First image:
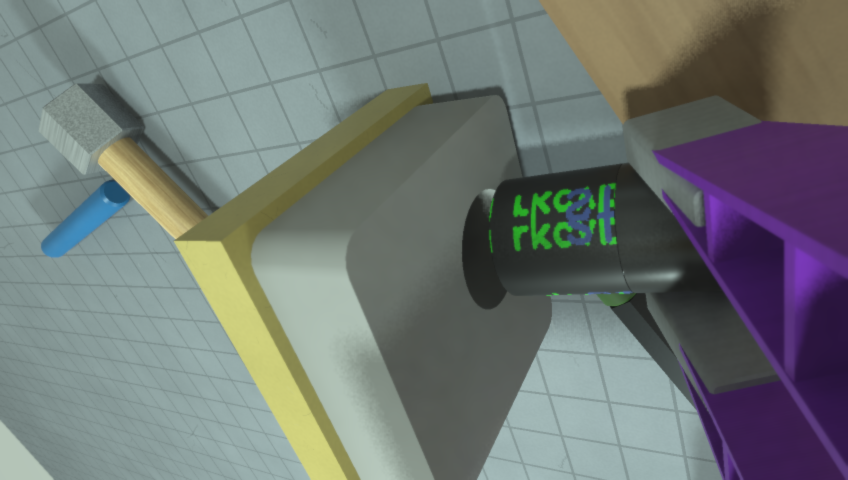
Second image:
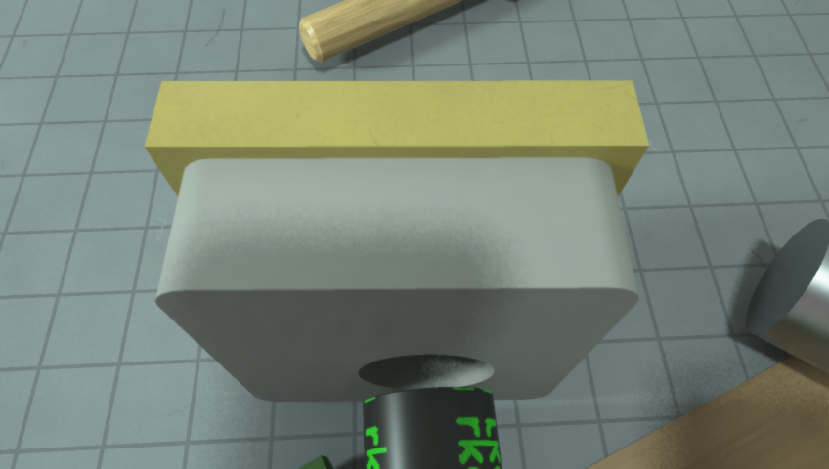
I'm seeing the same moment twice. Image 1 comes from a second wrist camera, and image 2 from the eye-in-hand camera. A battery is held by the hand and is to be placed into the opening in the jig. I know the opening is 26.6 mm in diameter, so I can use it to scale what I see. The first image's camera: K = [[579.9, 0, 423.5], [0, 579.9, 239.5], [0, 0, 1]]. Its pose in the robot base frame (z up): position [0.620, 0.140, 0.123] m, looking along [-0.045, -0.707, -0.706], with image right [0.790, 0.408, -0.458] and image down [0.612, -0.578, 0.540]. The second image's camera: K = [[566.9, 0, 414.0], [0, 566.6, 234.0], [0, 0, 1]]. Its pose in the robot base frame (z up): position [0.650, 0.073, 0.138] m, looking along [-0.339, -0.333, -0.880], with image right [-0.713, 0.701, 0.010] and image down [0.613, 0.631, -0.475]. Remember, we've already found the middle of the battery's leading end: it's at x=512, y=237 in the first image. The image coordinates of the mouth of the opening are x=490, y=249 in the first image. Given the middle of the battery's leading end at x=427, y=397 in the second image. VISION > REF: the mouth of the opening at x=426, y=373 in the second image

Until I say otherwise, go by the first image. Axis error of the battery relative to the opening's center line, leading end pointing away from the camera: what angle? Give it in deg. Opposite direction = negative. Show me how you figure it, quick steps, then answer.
Leading end at x=512, y=237
30 mm back along its center line: x=655, y=225
If it were straight, that would be at x=655, y=238
The difference has a component of 0.5 px away from the camera
At about 1.06 px/mm, that's 0.5 / 1.06 = 0.5 mm
Its rear end leans asin(0.5 / 30) = 1° that way, so its leading end points towards the camera
Answer: -1
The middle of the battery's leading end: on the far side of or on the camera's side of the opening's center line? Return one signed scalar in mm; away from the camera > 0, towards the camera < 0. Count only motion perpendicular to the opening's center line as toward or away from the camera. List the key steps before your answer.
The first image: leading end at x=512, y=237, opening at x=490, y=249
The second image: leading end at x=427, y=397, opening at x=426, y=373
Let g be the gap along the axis, d the offset away from the first image's camera, and s the offset downward in the first image
s ≈ -2.6 mm
In the first image it looks 4.8 mm out along the axis: 0.9 g + 0.44 d + 0.01 s = 4.8
In the second image it looks 0.2 mm across the axis (right is positive): -0.58 d - 0.82 s = 0.2
Solving: g = 3.7 mm, d = 3.3 mm
Answer: +3.3
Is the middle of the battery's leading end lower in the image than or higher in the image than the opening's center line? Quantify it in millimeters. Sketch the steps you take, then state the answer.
Leading end at x=512, y=237, opening at x=490, y=249
Gap along the axis ≈ 3.7 mm
Pushed straight in, it lands at x=497, y=237
Its miss has a component of 11.8 px up in the image
Scale that way ≈ 4.47 px/mm
Offset = 11.8 / 4.47 = 2.6 mm
Answer: Higher, 2.6 mm
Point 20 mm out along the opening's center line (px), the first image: x=580, y=250
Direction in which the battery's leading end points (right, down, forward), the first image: [-0.85, 0.07, 0.52]
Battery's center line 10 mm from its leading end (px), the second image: x=431, y=451
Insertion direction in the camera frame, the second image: [-0.01, -0.88, 0.48]
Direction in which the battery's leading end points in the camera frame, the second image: [-0.07, -0.90, 0.42]
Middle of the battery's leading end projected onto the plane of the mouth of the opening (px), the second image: x=427, y=379
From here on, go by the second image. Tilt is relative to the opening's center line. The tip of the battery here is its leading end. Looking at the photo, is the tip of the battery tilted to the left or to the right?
To the left.
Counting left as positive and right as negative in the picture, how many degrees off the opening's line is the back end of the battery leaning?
-3°
